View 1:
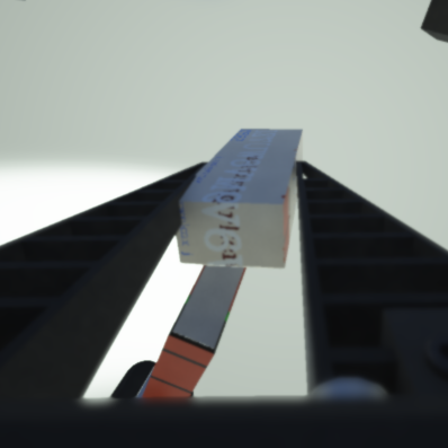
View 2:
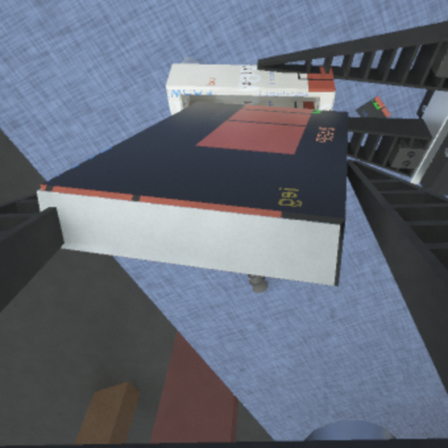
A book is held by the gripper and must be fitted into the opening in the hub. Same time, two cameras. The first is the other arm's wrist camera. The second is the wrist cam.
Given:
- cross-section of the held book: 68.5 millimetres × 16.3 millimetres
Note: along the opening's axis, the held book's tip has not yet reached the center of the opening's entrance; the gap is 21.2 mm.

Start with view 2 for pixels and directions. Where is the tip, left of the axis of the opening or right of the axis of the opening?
Right
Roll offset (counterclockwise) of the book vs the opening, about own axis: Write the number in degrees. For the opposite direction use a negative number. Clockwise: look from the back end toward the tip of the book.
2.1
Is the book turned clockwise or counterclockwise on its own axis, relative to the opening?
Counterclockwise
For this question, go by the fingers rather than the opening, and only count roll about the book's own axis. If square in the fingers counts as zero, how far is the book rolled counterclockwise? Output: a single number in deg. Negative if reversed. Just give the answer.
-3.5
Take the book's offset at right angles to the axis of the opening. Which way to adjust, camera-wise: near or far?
Far.
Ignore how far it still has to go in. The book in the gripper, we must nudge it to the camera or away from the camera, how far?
Away from the camera, 9.4 mm.
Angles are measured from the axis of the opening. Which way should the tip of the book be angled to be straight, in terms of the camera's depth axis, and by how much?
Toward the camera, 25.9°
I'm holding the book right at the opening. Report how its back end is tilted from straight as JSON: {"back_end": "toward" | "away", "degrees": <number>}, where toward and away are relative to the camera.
{"back_end": "toward", "degrees": 25.9}
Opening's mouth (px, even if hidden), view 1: (252, 204)
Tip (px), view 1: (227, 262)
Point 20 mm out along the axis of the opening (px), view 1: (254, 247)
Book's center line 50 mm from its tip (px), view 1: (196, 326)
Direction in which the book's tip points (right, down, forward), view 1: [0.39, -0.75, -0.53]
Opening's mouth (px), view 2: (251, 110)
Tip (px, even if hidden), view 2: (270, 123)
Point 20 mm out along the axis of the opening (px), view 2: (249, 136)
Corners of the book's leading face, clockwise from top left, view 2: (200, 102), (347, 113), (344, 144), (200, 132)
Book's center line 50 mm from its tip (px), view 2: (244, 157)
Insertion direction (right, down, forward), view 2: [-0.01, -0.72, 0.70]
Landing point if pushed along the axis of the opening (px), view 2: (270, 95)
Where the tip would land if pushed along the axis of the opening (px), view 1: (222, 215)
